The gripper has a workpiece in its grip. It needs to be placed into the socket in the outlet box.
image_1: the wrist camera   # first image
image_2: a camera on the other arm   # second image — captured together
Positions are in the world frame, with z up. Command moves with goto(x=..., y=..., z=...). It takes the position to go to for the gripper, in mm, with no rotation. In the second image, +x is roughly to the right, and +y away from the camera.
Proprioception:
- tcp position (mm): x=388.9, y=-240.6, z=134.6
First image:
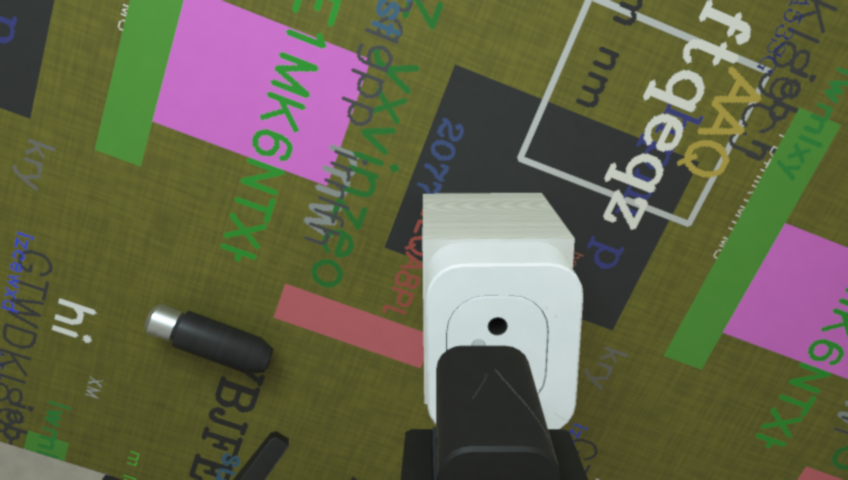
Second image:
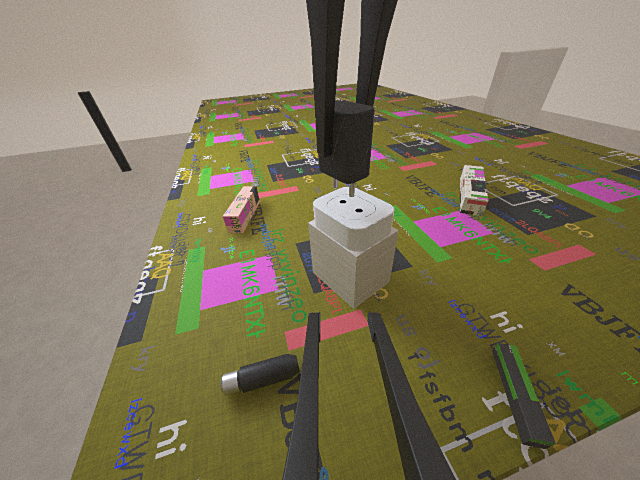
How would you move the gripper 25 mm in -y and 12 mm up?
goto(x=388.9, y=-265.6, z=146.6)
